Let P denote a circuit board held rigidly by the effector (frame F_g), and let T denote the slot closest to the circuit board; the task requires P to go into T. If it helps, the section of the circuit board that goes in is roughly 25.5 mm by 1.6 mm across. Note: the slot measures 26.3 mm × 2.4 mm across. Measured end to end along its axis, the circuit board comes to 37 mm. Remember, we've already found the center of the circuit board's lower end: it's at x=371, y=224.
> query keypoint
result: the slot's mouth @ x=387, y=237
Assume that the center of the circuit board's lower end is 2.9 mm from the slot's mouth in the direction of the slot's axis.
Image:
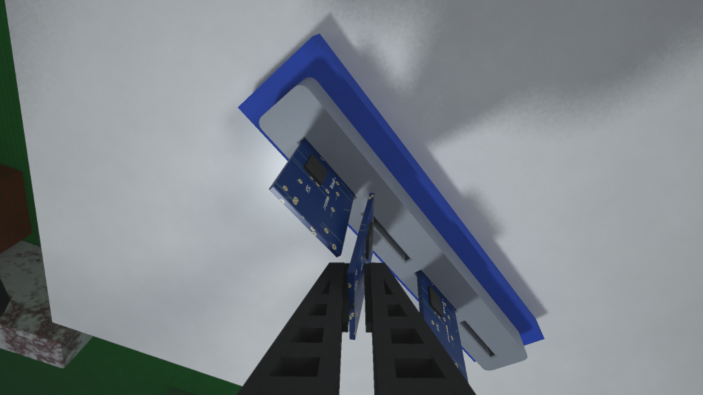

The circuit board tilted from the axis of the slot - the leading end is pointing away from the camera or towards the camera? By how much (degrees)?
towards, 2°
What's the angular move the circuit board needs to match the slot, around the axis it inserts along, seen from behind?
38 degrees counterclockwise
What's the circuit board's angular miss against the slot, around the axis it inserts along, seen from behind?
38 degrees clockwise
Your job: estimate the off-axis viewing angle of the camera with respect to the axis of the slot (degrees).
37°
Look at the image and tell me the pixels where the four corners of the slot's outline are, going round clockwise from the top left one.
x=362, y=214, x=367, y=210, x=410, y=259, x=405, y=262
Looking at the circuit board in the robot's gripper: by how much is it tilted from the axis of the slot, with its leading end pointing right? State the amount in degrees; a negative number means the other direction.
4
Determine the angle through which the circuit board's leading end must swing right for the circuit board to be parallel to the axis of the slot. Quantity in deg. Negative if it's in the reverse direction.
-4
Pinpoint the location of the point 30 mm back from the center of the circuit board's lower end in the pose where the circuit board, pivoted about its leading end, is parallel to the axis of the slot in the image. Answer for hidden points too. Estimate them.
x=364, y=287
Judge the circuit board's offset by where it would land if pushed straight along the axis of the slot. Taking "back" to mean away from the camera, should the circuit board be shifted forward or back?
back
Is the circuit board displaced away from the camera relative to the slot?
No
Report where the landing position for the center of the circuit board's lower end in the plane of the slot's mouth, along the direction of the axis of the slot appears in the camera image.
x=372, y=219
